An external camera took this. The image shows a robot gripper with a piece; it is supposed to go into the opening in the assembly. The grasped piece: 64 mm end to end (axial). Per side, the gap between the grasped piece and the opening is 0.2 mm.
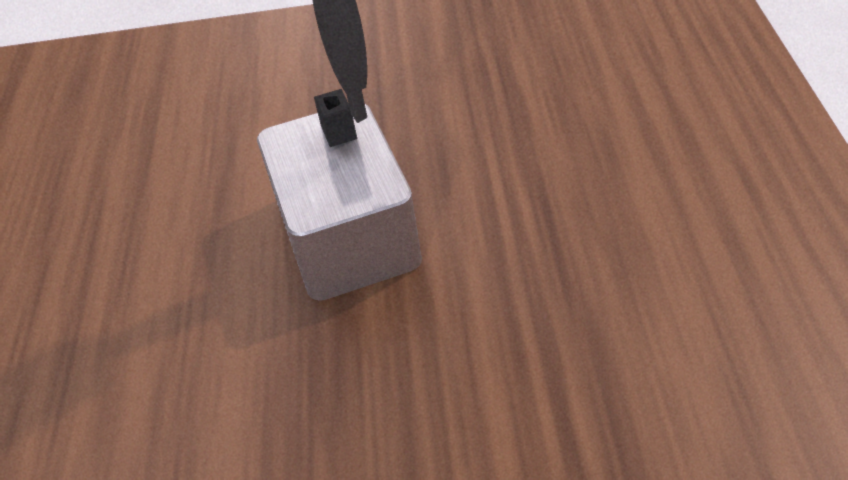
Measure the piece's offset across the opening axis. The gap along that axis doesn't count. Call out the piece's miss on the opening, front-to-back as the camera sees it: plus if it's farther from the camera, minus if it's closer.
-8.0 mm
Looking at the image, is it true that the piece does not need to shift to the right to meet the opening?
Yes
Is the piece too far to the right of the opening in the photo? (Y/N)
Y
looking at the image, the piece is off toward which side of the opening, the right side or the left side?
the right side
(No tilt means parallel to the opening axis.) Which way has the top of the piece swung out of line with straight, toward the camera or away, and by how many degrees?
Away from the camera, 4°
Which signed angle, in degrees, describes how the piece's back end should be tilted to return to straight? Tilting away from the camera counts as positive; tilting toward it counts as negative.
-4°
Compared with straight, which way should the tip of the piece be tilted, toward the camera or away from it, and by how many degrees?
Away from the camera, 4°
